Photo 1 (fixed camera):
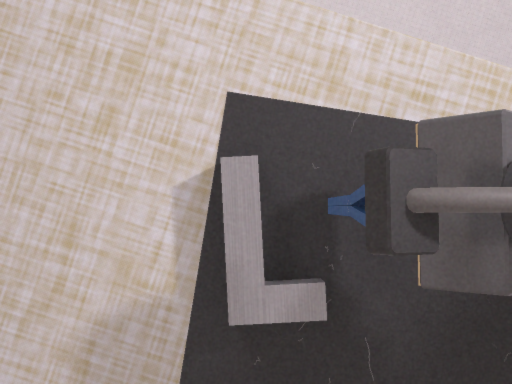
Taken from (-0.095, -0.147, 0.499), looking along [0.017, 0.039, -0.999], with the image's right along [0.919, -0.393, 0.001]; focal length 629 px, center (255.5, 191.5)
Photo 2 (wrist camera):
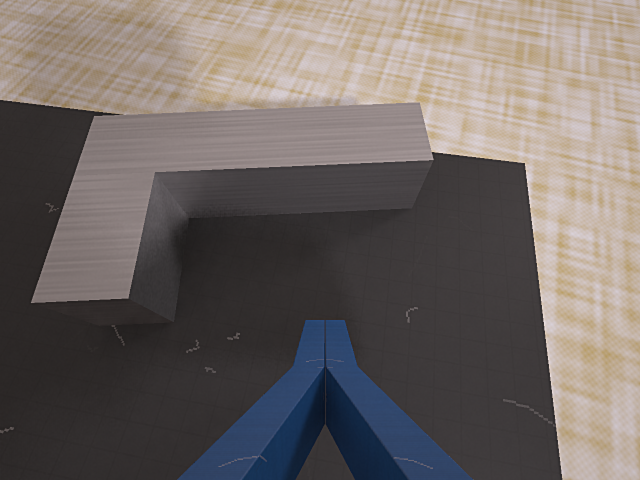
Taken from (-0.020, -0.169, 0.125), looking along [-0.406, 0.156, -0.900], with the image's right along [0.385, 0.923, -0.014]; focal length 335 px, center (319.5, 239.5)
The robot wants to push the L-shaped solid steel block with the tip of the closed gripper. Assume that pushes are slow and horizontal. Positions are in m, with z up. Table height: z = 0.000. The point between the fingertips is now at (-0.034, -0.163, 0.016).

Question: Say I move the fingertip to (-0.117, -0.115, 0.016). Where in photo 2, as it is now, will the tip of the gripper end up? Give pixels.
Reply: (351, 121)

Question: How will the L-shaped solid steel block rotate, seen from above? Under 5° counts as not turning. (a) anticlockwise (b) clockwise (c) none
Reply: a
